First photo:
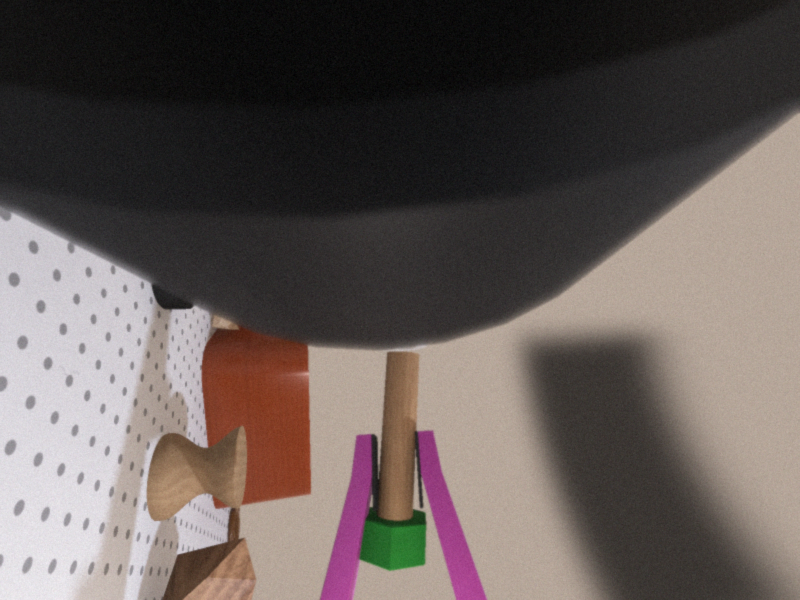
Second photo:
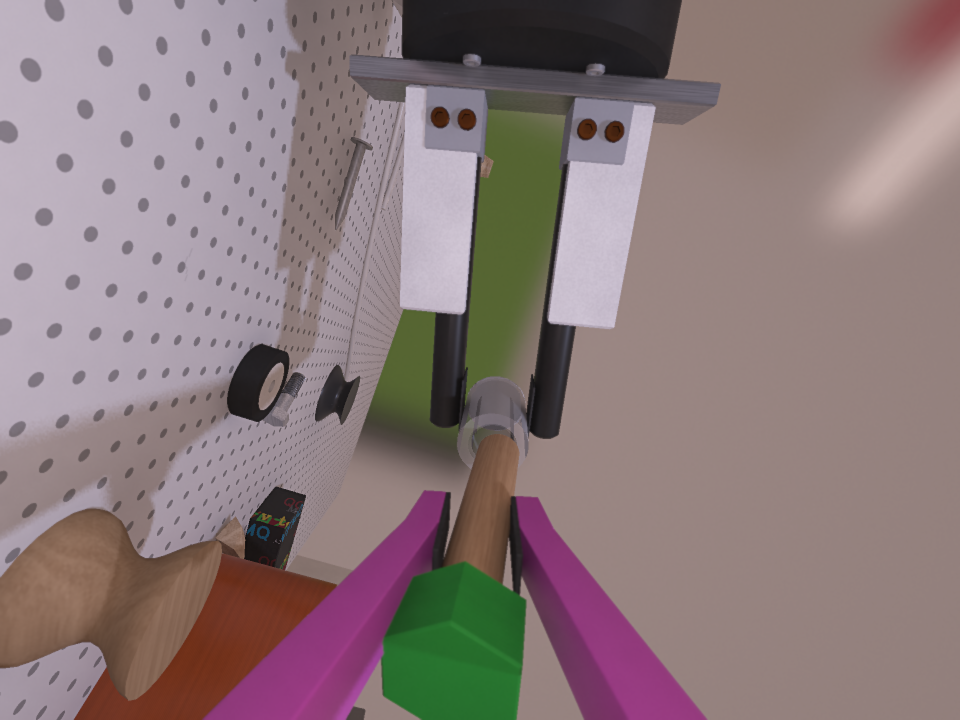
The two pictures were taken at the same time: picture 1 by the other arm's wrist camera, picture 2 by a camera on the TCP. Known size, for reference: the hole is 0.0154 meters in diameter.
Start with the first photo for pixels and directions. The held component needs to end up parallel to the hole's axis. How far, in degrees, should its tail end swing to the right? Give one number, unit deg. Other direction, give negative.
5
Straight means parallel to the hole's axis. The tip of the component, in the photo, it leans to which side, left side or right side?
right
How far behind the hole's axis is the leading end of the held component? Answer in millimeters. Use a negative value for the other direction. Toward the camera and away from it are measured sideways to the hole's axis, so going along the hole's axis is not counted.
1
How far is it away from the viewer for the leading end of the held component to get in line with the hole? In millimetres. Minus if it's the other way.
-1
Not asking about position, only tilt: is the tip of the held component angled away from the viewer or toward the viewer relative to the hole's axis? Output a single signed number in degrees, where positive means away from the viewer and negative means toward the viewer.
0
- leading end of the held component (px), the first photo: (403, 353)
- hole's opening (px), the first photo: (397, 347)
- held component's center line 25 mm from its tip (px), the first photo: (400, 412)
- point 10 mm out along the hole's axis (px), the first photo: (398, 370)
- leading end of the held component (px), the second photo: (498, 452)
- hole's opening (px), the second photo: (492, 445)
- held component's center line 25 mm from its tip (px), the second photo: (488, 497)
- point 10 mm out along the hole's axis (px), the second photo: (491, 461)
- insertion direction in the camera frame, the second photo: [0.07, -0.34, 0.94]
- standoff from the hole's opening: 3 mm
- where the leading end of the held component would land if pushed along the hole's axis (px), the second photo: (498, 448)
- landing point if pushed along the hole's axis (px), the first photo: (402, 347)
